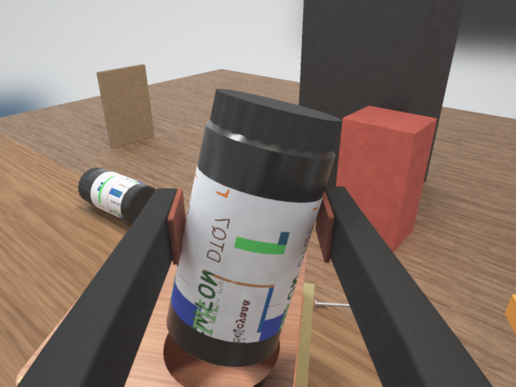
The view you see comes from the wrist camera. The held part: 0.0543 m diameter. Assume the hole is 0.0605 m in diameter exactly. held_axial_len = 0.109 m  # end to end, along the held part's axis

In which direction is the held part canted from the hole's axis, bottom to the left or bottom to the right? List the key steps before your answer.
Bottom at [222, 329]
50 mm back along its center line: [246, 235]
If it were straight, that would be at [217, 243]
The difference has a component of 29.9 px to the right
At about 2.31 px/mm, that's 29.9 / 2.31 = 12.9 mm
Its top leans asin(12.9 / 50) = 15° that way, so its bottom points to the left
So: Left

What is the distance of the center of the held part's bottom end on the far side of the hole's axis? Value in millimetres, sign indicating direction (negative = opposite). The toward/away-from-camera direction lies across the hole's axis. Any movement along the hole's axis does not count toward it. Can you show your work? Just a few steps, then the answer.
Bottom at [222, 329], hole at [222, 342]
Gap along the axis ≈ 19.1 mm
Pushed straight in, it lands at [224, 356]
Its miss has a component of 13.7 px nearer to the camera
Scale that way ≈ 1.57 px/mm
Offset = 13.7 / 1.57 = 8.7 mm
So: -8.7

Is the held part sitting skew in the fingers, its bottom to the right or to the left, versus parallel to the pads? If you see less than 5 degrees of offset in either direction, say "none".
Left

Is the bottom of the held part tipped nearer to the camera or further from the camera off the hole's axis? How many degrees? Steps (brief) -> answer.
If it were straight, the held part would be seen about 44° from end-on
It's seen about 54° from end-on
Its top leans 54 - 44 = 10° further from the camera, so its bottom points nearer to the camera
So: Nearer, 10 degrees

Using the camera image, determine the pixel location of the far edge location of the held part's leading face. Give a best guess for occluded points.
[218, 299]

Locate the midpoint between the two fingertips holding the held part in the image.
[250, 209]

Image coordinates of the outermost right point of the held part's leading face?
[272, 335]

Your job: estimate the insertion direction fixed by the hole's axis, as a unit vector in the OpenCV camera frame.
[0.01, 0.88, 0.48]

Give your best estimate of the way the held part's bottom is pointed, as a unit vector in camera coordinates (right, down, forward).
[-0.23, 0.93, 0.30]
